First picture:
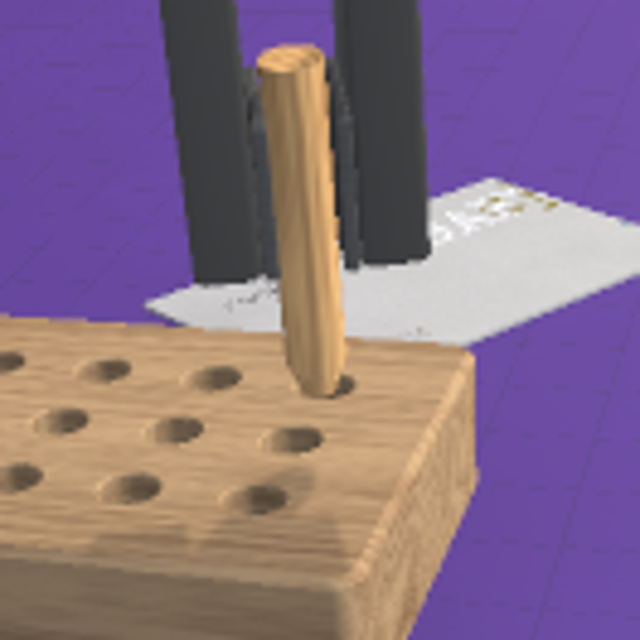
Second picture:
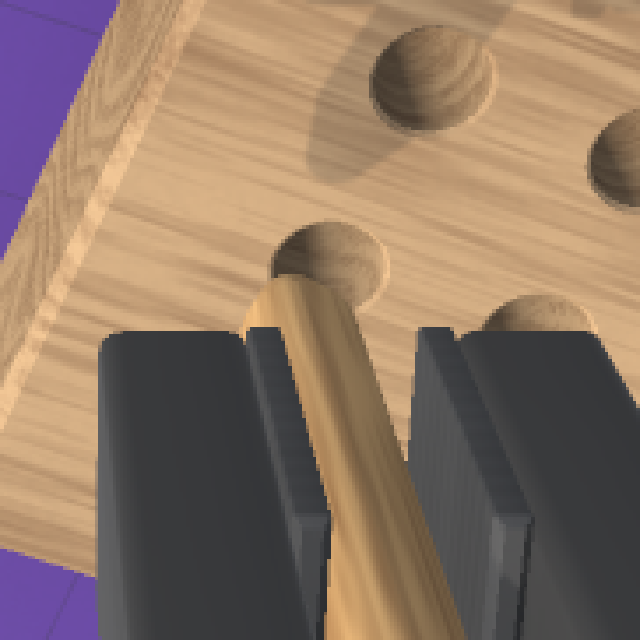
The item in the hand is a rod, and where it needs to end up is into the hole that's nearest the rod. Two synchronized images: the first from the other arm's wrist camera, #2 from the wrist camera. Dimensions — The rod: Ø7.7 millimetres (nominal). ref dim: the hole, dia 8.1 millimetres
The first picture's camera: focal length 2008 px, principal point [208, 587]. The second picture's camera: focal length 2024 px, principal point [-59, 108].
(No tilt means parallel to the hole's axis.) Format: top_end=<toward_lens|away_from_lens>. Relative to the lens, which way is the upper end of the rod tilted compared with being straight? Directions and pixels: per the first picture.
top_end=toward_lens
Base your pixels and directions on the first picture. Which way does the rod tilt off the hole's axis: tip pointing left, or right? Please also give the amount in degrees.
Right, 1°
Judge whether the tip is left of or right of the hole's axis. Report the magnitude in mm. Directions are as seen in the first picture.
Right, 4.0 mm
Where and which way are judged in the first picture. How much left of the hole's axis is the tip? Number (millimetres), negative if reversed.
-4.0
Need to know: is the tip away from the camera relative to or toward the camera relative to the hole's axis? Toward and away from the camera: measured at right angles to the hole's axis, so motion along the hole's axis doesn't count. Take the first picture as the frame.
Toward
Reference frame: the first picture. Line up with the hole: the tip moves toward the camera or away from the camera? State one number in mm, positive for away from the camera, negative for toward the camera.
2.8
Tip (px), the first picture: [318, 388]
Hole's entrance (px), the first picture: [290, 439]
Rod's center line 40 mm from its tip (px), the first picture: [293, 97]
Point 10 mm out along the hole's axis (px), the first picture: [286, 371]
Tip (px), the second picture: [289, 302]
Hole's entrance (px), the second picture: [329, 271]
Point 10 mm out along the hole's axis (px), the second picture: [345, 351]
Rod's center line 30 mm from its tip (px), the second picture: [363, 558]
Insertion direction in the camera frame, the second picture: [0.05, -0.47, 0.88]
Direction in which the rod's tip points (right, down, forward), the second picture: [0.03, -0.38, 0.93]
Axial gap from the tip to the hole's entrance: 8.5 mm
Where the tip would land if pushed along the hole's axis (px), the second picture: [278, 235]
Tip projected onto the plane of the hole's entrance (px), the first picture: [321, 447]
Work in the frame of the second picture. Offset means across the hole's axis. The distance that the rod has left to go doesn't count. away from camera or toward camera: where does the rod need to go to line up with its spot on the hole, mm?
away from camera, 3.8 mm
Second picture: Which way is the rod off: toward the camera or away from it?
Toward the camera, 3.8 mm.
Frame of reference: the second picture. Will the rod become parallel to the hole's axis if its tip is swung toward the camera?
Yes
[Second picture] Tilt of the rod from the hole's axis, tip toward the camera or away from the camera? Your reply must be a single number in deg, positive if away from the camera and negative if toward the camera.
6
